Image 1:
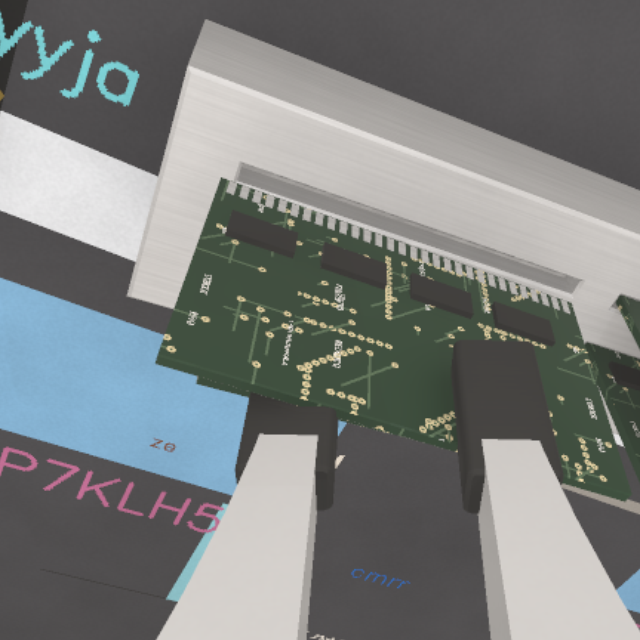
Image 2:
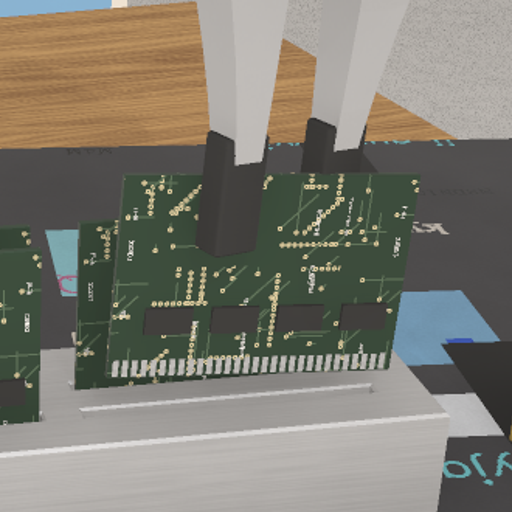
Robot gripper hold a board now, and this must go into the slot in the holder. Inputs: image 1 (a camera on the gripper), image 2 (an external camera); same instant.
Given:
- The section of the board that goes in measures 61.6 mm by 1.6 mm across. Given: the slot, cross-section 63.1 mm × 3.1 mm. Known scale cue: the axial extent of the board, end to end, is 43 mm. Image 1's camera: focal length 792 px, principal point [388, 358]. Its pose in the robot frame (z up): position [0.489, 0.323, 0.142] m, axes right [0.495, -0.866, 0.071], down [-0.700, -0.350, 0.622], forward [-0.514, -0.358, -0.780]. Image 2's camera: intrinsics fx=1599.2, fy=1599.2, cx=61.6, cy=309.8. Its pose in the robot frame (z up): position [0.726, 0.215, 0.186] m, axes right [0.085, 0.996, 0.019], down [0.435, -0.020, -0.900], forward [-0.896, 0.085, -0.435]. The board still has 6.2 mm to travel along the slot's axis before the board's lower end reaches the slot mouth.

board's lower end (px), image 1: [404, 247]
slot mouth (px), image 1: [419, 235]
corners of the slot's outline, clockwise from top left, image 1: [242, 165], [581, 282], [572, 295], [236, 182]
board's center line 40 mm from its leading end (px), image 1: [410, 415]
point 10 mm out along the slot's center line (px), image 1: [426, 266]
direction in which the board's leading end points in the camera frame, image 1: [0.00, -0.63, 0.78]
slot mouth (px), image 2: [231, 400]
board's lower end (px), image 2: [249, 372]
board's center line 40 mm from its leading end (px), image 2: [272, 190]
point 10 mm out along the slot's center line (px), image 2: [234, 357]
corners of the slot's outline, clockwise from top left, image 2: [81, 409], [370, 384], [375, 391], [85, 416]
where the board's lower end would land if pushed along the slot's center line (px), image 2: [247, 399]
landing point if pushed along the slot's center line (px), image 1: [401, 228]
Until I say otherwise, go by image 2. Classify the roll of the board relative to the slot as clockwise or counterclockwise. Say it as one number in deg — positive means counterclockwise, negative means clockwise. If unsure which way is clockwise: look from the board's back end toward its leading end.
+1
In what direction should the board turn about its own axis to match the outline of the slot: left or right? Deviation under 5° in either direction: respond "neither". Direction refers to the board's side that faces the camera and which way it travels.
neither
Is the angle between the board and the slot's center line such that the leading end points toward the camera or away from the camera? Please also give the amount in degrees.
toward, 3°
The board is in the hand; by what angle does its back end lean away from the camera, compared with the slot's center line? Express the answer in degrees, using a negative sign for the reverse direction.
+3
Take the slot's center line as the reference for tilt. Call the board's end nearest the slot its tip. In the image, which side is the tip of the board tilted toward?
Left
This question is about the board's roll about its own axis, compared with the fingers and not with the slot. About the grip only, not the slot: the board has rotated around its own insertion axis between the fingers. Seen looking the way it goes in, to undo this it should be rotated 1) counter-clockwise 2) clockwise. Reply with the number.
1
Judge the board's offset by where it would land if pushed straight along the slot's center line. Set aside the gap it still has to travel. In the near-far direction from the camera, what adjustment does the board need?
Move it nearer the camera.
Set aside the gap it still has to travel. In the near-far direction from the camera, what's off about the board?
It's too far from the camera.
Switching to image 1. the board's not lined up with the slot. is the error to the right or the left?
to the left
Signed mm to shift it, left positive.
-3 mm
